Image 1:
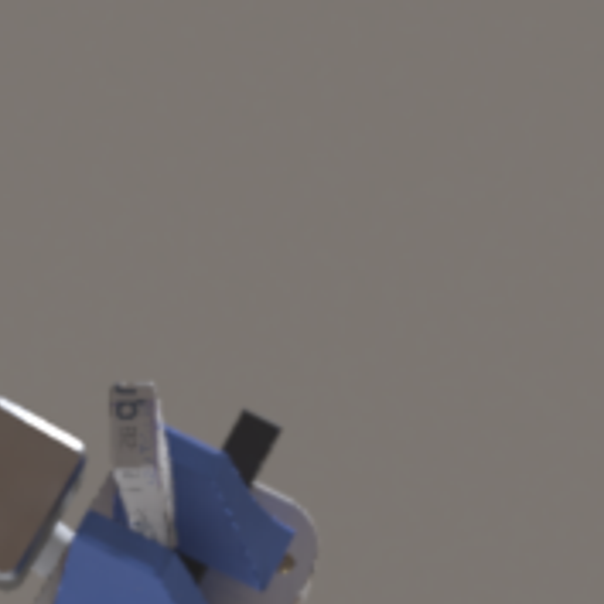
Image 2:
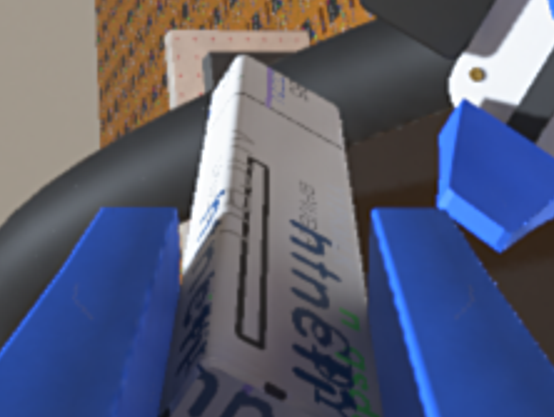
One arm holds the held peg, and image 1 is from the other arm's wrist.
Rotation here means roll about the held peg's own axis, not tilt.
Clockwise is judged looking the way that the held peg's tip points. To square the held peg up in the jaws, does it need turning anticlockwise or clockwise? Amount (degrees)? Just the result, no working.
Anticlockwise, 31°
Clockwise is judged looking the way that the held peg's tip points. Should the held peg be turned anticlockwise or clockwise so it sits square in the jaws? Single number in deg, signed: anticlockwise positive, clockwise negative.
31
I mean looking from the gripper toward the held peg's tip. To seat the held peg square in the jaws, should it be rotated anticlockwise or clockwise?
Anticlockwise
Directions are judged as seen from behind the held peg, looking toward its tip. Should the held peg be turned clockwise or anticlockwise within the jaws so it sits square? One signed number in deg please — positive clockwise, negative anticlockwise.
-31
